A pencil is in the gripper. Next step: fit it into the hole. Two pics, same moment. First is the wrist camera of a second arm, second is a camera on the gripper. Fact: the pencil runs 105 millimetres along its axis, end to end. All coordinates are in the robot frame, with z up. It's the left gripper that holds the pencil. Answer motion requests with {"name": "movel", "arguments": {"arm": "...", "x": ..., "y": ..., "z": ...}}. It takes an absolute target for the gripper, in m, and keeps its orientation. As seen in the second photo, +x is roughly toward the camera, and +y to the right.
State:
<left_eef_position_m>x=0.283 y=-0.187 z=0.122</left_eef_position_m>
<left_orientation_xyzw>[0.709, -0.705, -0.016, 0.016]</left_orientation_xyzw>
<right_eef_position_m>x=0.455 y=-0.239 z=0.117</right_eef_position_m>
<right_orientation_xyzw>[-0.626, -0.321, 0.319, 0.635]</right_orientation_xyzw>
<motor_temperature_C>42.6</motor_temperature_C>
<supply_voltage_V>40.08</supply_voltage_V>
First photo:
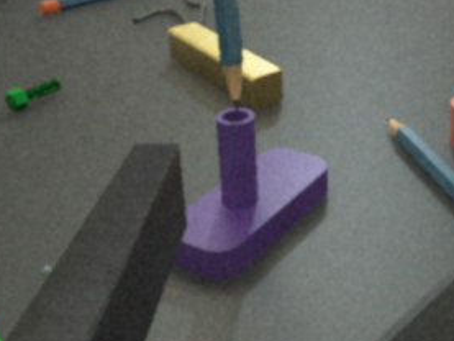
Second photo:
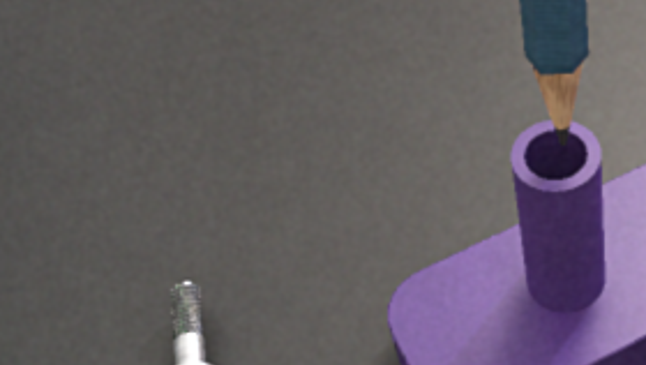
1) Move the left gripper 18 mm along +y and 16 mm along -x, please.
{"name": "movel", "arguments": {"arm": "left", "x": 0.267, "y": -0.169, "z": 0.122}}
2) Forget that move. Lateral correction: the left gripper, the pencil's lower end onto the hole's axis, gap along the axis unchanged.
{"name": "movel", "arguments": {"arm": "left", "x": 0.284, "y": -0.188, "z": 0.122}}
